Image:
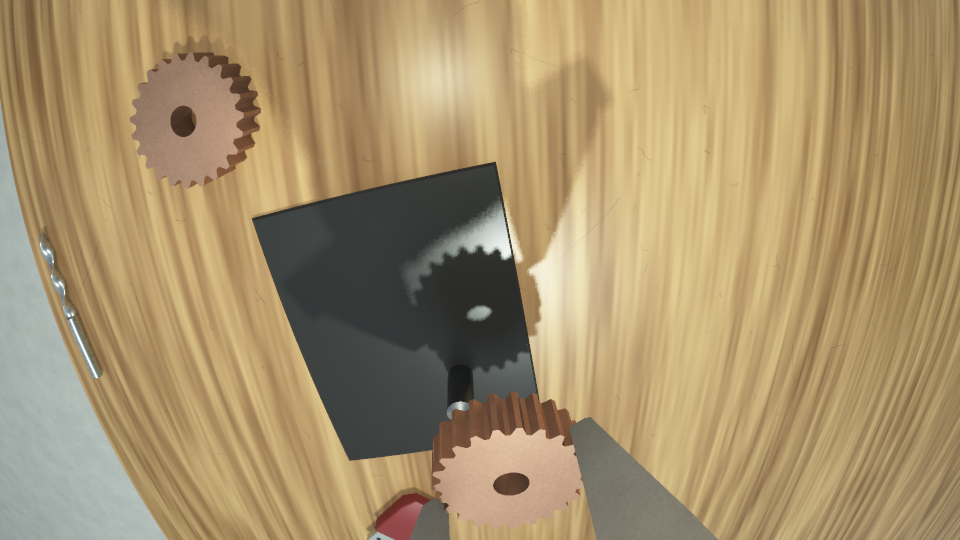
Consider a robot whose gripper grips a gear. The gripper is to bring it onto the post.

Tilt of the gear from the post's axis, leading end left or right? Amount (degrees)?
1° left
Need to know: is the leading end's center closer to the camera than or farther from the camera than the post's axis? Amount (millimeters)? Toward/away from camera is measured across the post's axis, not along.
2.9 mm closer
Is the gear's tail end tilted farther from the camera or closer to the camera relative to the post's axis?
farther
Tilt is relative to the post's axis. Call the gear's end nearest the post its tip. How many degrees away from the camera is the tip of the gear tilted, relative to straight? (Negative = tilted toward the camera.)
-3°
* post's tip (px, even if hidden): (460, 416)
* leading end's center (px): (506, 447)
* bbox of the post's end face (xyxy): [453, 410, 468, 422]
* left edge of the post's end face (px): (453, 416)
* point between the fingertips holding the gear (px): (505, 467)
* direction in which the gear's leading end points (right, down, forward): [-0.05, -0.43, 0.90]
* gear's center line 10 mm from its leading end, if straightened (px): (509, 472)
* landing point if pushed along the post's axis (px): (501, 406)
